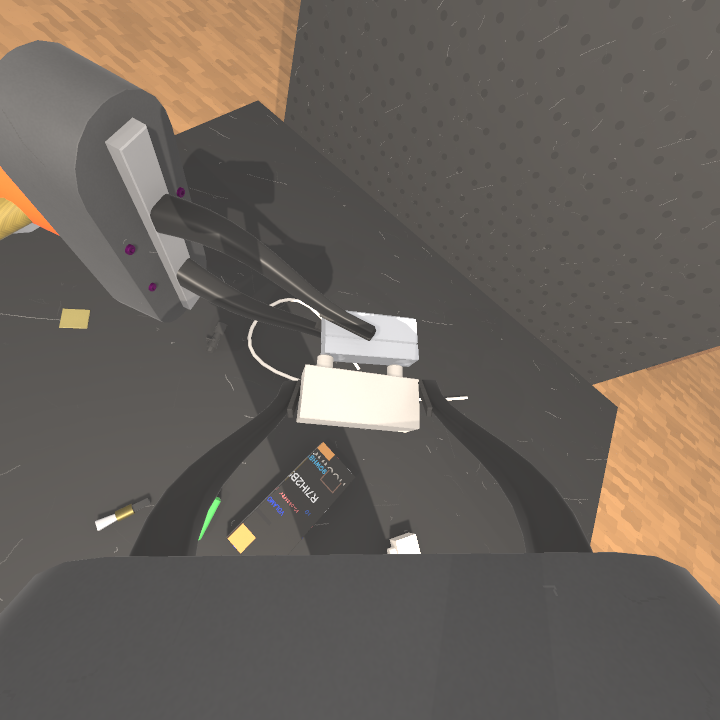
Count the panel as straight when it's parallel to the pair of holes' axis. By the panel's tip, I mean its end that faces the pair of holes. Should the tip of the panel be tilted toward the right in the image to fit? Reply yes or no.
no
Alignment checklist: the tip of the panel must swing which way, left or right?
left
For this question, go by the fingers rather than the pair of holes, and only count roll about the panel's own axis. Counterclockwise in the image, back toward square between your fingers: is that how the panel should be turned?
Yes
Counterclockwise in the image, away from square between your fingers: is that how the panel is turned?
No
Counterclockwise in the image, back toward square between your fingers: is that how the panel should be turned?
Yes
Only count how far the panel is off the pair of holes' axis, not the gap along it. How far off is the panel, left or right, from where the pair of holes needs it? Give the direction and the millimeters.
5.0 mm left
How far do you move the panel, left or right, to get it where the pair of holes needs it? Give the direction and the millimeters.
5.0 mm right
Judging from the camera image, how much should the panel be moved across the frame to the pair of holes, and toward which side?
5.0 mm toward the right
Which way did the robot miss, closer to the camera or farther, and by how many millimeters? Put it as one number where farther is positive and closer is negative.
-3.4 mm
